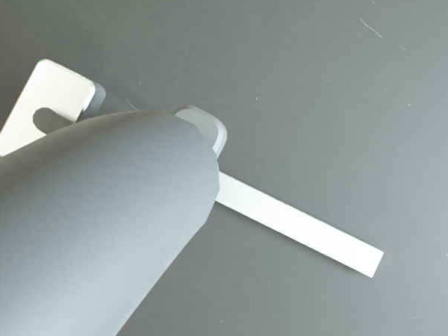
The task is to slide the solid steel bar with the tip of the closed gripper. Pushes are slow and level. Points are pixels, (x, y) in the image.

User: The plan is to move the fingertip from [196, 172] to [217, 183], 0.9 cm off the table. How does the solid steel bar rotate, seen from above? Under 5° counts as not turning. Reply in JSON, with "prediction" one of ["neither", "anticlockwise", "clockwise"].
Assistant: {"prediction": "neither"}
